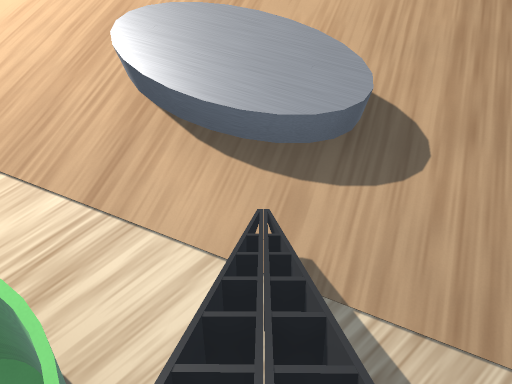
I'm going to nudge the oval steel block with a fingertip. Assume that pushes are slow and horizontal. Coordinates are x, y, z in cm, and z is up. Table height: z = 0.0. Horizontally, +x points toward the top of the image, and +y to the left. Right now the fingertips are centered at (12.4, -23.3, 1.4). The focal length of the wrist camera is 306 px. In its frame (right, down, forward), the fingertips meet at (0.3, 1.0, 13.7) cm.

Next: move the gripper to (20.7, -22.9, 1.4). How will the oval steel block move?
It slides, and turns counterclockwise by about 10° (seen from above).

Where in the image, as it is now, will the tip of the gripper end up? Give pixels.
(253, 78)

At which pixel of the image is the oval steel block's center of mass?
(235, 68)
